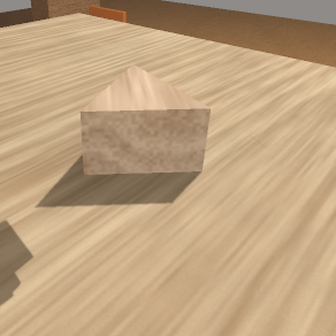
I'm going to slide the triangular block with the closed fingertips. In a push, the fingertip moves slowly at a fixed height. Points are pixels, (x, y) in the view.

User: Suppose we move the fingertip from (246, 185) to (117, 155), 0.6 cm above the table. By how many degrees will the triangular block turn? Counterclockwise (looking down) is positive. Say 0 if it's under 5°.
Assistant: -24
